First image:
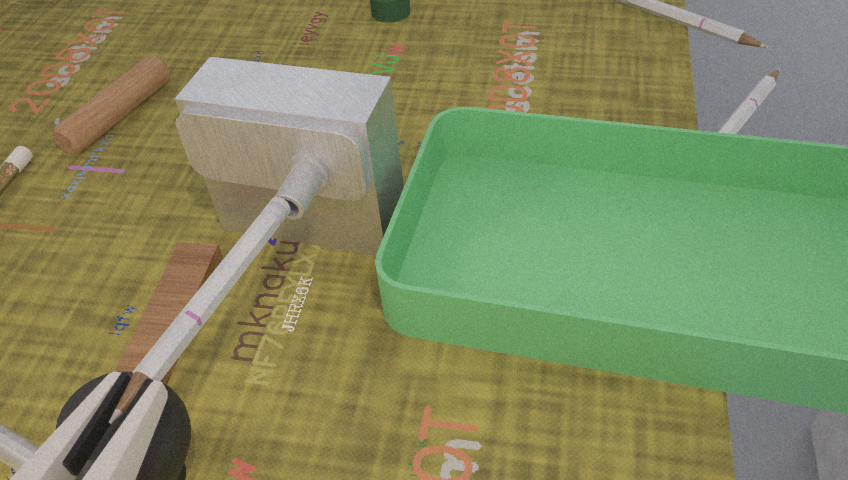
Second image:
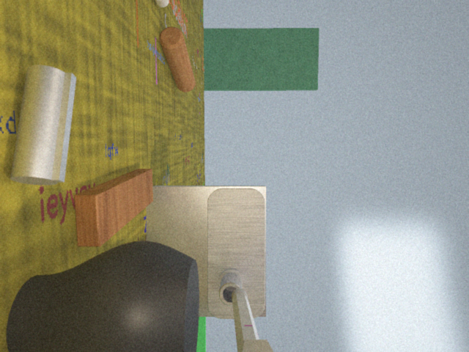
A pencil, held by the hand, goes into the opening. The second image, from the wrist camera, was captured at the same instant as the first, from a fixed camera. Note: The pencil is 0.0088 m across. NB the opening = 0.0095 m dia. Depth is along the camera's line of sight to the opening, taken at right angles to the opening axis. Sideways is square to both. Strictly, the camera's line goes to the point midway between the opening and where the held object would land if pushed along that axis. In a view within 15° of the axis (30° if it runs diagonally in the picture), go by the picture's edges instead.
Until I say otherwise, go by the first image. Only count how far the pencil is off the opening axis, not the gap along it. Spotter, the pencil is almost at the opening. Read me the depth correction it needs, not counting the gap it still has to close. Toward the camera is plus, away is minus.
-4.2 mm

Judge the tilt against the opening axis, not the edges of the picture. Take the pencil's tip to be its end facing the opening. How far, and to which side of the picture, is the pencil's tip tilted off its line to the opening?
6° to the right

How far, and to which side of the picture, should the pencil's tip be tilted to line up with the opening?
6° to the left

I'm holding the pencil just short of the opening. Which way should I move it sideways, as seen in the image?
Right.

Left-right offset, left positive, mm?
2.8 mm
